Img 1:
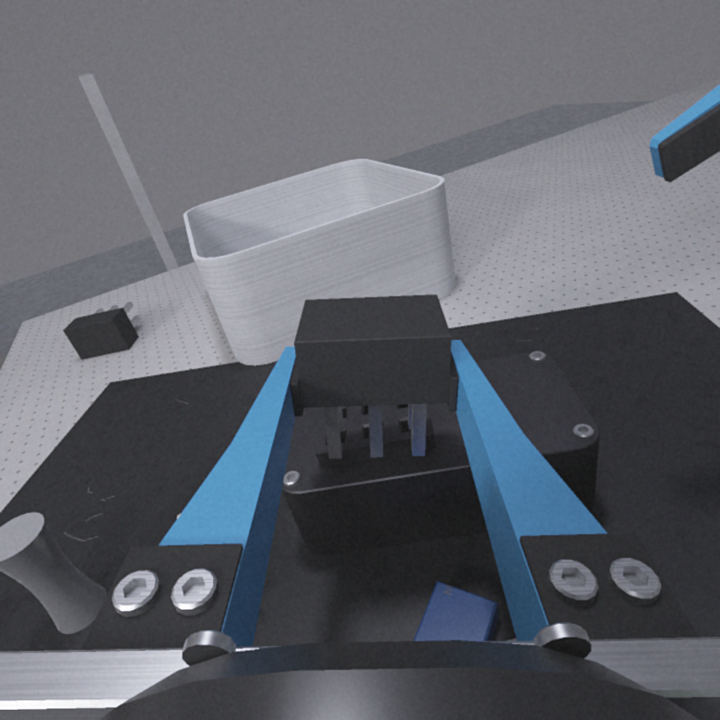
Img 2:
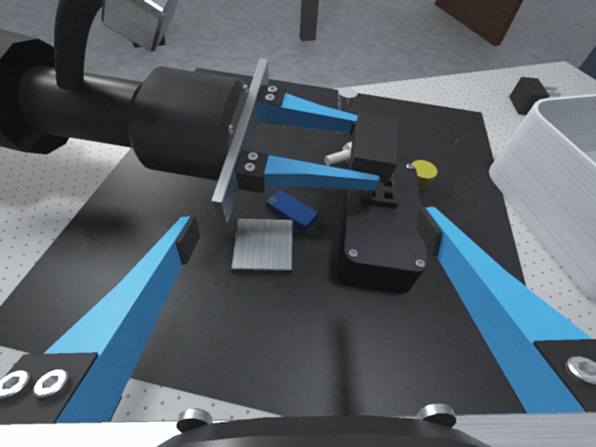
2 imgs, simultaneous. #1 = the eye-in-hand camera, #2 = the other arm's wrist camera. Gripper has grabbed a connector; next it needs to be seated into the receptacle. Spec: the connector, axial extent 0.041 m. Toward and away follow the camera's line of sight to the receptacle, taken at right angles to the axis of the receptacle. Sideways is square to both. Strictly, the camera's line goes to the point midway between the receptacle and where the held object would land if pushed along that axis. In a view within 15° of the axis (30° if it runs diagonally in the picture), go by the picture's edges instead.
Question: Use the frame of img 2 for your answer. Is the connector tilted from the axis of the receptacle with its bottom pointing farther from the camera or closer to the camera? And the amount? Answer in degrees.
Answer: 9° farther
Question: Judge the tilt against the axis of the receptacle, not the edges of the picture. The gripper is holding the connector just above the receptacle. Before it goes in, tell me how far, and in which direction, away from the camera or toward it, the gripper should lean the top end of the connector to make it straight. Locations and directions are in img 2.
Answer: 9 degrees, away from the camera
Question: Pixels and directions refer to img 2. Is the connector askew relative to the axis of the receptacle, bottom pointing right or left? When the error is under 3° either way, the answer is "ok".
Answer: Left
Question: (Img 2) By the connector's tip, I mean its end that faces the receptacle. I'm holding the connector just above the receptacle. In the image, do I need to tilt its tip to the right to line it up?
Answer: Yes
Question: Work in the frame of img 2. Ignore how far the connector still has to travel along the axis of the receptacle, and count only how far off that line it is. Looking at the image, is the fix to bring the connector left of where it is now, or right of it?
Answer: The fix is to bring it right.
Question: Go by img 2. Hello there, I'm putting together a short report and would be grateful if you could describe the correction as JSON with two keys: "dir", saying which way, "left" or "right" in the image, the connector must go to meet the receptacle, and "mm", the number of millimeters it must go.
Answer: {"dir": "right", "mm": 13.5}
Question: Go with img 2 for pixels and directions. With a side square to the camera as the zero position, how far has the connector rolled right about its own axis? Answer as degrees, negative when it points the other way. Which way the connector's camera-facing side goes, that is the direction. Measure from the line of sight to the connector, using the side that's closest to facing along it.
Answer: 13
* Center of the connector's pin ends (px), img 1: (376, 439)
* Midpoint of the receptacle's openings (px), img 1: (372, 418)
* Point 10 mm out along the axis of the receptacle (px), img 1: (366, 394)
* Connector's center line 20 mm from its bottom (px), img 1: (374, 384)
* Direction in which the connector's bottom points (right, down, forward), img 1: [0.05, 0.86, 0.51]
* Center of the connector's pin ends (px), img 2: (361, 177)
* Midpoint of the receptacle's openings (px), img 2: (380, 181)
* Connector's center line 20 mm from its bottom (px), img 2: (368, 159)
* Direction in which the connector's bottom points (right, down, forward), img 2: [-0.06, 0.47, 0.88]
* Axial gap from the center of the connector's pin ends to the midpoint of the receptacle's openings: 3.2 mm
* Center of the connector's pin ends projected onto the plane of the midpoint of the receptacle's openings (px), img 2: (360, 180)
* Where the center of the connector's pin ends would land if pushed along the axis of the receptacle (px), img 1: (378, 447)
